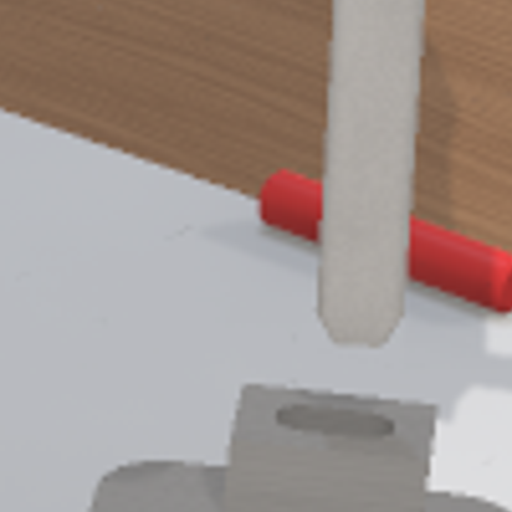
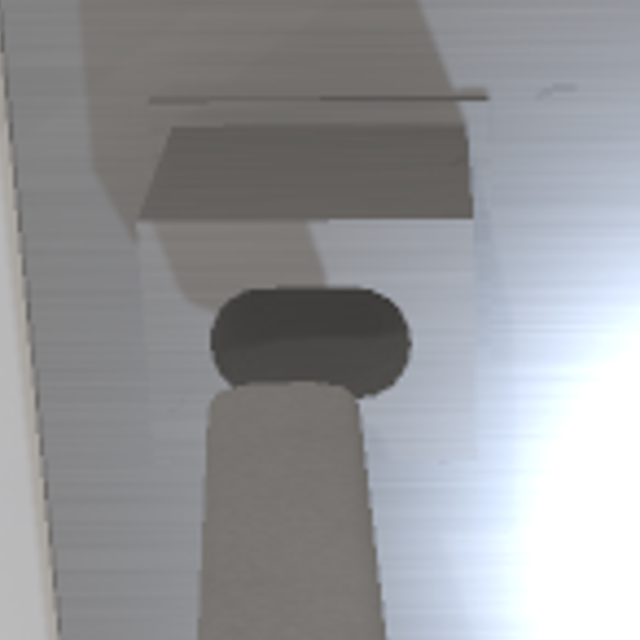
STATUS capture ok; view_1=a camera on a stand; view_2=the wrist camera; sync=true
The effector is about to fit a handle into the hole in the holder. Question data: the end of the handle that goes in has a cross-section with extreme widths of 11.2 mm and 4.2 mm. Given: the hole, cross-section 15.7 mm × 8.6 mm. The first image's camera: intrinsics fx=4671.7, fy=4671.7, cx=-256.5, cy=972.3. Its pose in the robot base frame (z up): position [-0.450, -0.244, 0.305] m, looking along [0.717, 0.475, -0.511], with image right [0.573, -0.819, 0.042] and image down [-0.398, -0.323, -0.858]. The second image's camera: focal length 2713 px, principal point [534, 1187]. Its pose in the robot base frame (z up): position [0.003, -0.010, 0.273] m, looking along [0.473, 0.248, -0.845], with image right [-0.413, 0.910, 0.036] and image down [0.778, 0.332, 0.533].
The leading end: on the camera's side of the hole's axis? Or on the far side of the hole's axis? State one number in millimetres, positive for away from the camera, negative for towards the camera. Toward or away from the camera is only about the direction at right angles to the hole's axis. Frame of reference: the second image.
1.5
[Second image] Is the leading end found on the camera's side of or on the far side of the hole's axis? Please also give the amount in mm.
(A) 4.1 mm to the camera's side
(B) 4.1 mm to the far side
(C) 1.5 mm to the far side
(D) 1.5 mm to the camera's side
C
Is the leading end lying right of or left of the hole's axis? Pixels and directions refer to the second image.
Left
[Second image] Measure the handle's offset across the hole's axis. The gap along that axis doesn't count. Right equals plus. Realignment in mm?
1.5 mm
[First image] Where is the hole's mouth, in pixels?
[334, 421]
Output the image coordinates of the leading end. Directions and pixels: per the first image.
[358, 342]
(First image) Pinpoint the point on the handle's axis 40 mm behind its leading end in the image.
[376, 44]
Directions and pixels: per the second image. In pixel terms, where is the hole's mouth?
[310, 344]
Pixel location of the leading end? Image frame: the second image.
[283, 399]
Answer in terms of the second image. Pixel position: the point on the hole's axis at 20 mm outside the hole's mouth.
[301, 419]
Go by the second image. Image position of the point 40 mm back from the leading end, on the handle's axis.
[290, 582]
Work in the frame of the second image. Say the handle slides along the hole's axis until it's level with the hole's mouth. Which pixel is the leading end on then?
[289, 359]
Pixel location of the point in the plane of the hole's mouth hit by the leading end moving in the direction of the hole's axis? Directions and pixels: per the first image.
[348, 419]
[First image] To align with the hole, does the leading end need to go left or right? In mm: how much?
Left, 1.8 mm
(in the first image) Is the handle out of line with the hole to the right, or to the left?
right
